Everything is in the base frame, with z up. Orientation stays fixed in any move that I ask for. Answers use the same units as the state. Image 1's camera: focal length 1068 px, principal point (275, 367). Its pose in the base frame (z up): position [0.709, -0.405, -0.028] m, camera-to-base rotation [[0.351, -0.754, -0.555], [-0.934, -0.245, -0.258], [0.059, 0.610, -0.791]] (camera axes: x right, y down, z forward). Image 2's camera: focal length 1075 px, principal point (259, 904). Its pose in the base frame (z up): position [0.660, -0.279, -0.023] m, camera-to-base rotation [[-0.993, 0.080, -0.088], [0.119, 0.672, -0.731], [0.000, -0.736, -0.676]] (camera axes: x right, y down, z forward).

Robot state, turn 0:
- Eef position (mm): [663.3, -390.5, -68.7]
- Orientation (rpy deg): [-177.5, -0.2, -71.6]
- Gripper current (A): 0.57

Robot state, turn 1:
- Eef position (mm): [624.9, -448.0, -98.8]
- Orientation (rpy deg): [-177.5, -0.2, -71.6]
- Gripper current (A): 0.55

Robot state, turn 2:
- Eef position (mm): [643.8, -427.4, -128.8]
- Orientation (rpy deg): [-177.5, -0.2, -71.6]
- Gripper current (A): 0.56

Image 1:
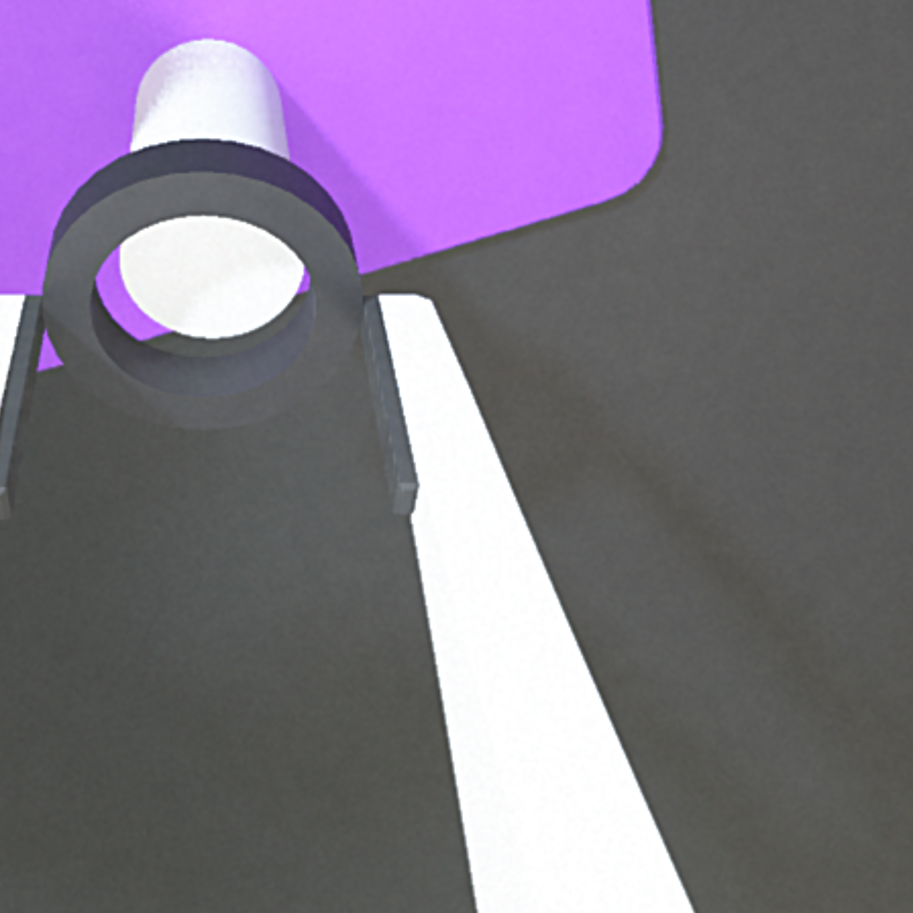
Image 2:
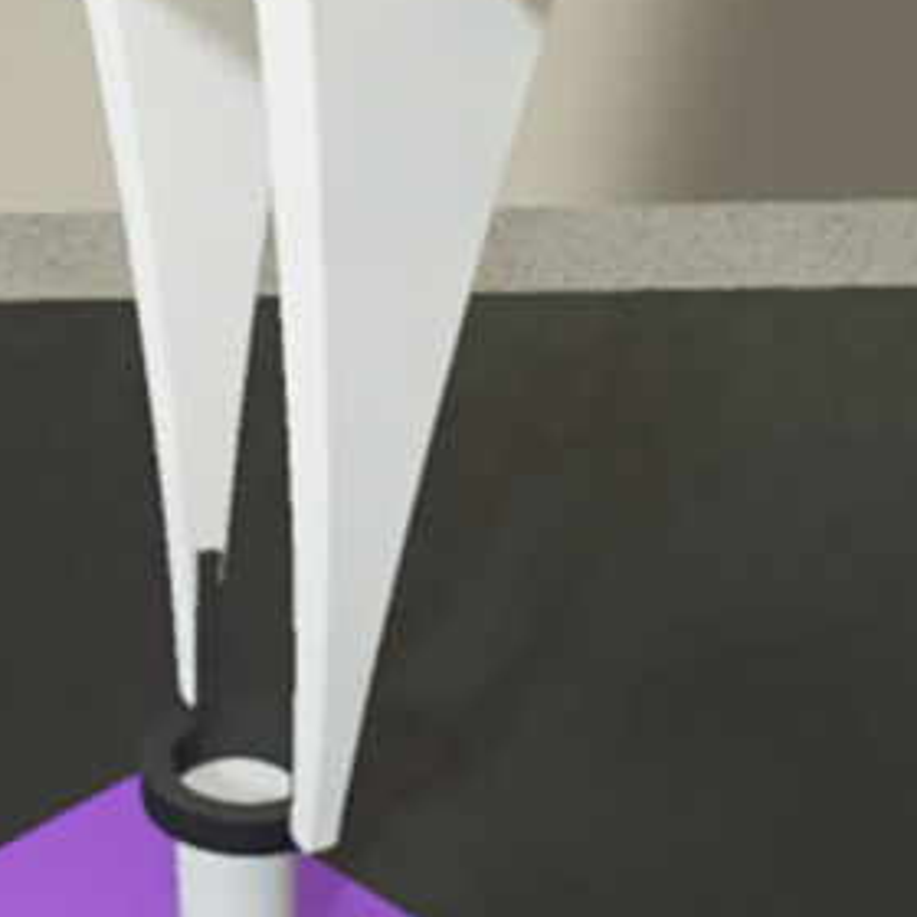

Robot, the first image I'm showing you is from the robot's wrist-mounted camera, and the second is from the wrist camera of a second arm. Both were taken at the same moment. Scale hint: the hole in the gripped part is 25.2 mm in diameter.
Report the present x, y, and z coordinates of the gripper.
[643.8, -427.4, -128.8]
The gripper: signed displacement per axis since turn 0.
[-19.5, -36.9, -60.1]
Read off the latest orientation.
[-177.5, -0.2, -71.6]
